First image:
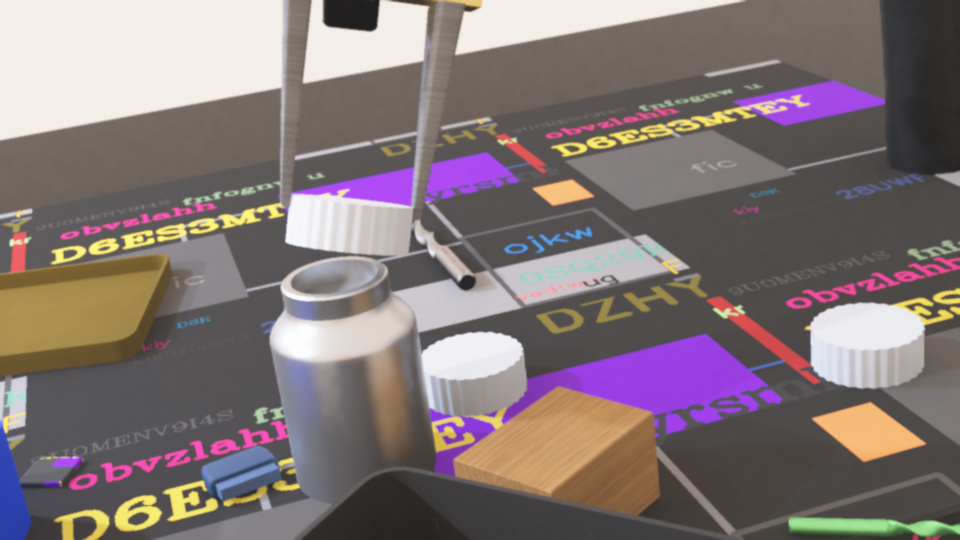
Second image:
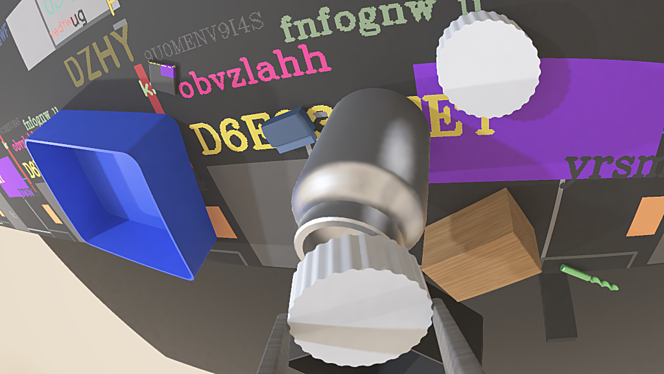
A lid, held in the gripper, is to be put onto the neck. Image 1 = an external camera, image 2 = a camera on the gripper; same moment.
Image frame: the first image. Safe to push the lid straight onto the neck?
Not yet. Tilt the lid's rear end 15.4° left and 15.9° toward the camera, pivoting on its leading end. Move the lid 8.0 mm left and 2.4 mm away from the camera. Then guide it straight on.
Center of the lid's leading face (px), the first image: (347,247)
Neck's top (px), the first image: (334,276)
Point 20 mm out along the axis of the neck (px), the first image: (326,235)
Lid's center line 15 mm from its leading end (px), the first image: (350,214)
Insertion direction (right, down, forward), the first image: [0.12, 0.92, 0.38]
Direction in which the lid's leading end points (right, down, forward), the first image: [-0.11, 0.99, 0.08]
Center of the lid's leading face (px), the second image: (357,288)
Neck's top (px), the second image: (345,257)
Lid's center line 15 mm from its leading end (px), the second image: (360,313)
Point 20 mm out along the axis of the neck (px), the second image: (334,295)
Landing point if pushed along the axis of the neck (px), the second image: (363,262)
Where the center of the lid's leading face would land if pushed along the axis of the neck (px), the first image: (352,275)
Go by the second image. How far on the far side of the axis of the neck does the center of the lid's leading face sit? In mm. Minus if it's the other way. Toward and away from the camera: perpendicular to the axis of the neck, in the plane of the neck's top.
0.7
